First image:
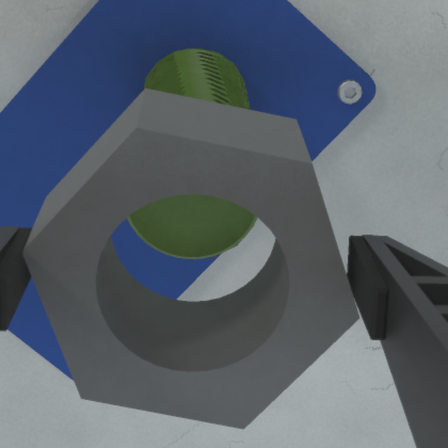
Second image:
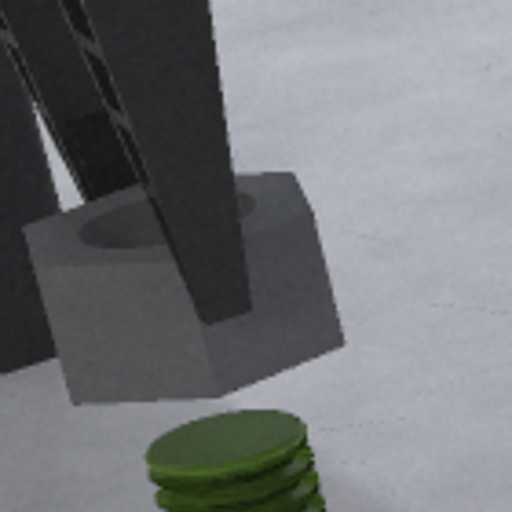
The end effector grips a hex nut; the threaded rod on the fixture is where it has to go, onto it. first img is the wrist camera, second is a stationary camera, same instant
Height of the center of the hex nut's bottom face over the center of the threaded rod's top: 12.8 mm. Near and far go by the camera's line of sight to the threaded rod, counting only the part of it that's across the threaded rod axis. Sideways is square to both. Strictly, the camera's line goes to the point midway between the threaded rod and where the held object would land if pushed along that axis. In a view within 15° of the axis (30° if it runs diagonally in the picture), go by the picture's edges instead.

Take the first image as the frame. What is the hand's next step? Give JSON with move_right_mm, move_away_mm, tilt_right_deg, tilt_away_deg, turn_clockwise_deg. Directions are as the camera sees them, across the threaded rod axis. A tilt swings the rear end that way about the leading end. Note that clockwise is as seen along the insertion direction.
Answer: {"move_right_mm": -0.3, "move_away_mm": 0.0, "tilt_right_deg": 0, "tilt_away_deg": 0, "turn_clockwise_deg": 0}
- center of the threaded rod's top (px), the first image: (192, 195)
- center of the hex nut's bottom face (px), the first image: (193, 225)
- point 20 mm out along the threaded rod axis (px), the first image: (191, 244)
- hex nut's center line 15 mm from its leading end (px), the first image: (192, 267)
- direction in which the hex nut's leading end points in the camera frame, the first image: [0.00, -0.27, 0.96]
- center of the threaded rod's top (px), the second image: (224, 436)
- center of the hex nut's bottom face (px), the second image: (201, 353)
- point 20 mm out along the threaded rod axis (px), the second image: (190, 307)
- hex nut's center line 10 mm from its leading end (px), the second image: (184, 287)
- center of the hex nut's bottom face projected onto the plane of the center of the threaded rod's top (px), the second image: (223, 436)
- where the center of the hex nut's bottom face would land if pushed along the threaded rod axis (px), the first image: (194, 195)
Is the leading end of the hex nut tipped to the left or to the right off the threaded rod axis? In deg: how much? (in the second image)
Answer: 0.1° right
